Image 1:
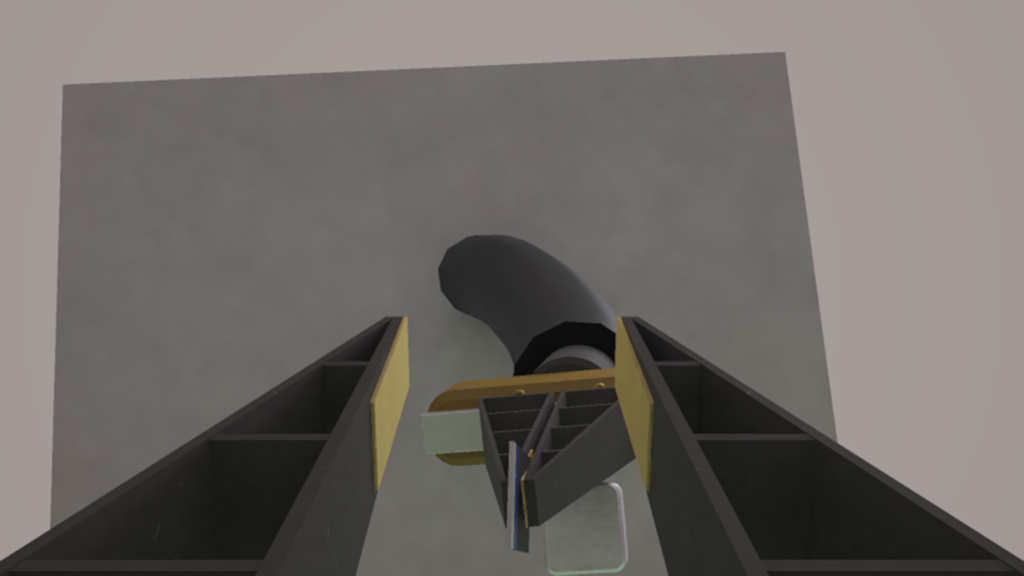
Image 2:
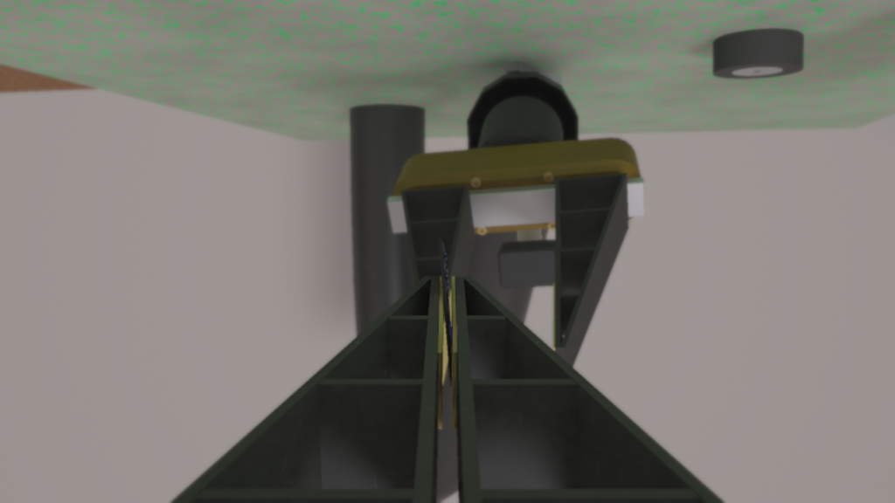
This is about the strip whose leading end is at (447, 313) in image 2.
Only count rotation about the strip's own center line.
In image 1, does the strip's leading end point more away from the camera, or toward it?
Toward
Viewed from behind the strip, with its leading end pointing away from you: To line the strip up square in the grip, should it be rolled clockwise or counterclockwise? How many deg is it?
Clockwise, 4°
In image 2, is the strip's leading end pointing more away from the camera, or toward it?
Away
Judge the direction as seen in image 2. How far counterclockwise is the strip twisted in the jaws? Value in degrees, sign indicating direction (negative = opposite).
4
